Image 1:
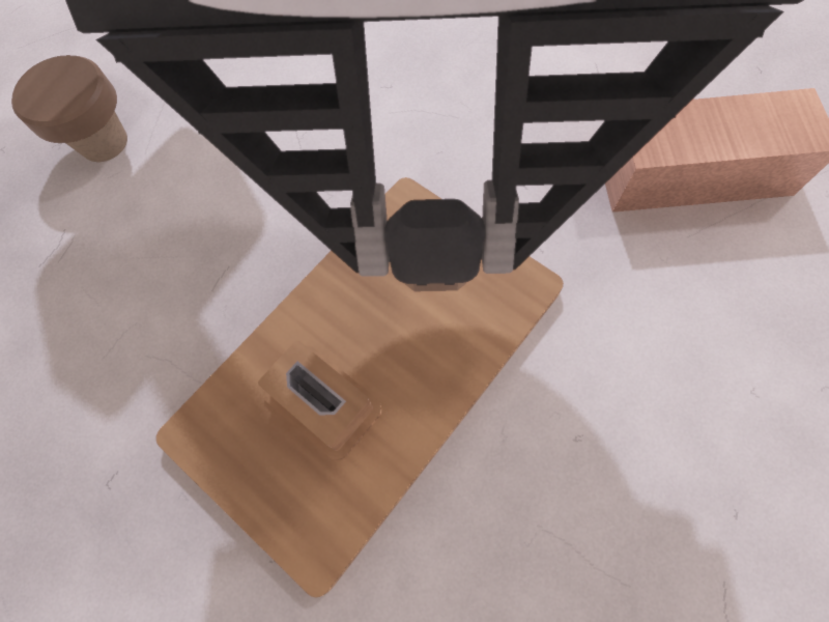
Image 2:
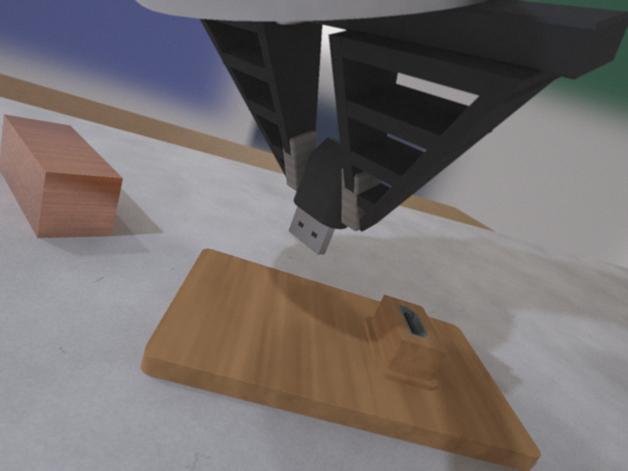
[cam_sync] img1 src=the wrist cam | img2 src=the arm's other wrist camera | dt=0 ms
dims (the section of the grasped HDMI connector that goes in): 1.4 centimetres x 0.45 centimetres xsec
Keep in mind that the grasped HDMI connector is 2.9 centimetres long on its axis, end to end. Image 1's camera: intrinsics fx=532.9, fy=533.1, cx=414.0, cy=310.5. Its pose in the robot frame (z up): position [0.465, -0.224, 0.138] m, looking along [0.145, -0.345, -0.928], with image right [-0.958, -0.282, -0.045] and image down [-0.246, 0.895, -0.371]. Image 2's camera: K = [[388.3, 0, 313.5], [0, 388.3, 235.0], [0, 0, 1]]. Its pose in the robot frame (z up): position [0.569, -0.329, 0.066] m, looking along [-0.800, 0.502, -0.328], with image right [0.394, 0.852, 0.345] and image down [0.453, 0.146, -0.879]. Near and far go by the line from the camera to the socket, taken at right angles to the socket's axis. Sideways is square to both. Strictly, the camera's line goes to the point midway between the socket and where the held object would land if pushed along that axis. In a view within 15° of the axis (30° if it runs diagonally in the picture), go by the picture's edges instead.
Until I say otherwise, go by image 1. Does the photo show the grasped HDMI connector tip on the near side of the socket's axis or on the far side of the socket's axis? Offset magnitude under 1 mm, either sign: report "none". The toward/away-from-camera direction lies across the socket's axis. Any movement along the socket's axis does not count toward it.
Far side

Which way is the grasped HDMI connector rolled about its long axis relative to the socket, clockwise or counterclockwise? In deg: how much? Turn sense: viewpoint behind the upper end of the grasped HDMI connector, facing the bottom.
Counterclockwise, 39.3 degrees

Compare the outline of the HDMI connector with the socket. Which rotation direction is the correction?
Clockwise
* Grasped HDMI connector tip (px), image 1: (435, 282)
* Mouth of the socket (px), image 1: (312, 390)
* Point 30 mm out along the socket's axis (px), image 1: (275, 352)
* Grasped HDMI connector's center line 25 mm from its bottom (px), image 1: (434, 226)
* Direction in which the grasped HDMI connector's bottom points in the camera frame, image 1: [0.04, 0.37, 0.93]
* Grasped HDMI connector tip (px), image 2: (308, 242)
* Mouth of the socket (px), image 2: (412, 321)
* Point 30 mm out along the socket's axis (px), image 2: (461, 230)
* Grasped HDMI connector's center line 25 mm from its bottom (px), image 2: (339, 161)
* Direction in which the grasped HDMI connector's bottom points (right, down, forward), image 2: [-0.34, 0.88, 0.33]
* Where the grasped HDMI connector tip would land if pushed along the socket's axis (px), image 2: (296, 271)
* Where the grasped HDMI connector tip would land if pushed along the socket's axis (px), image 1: (436, 299)
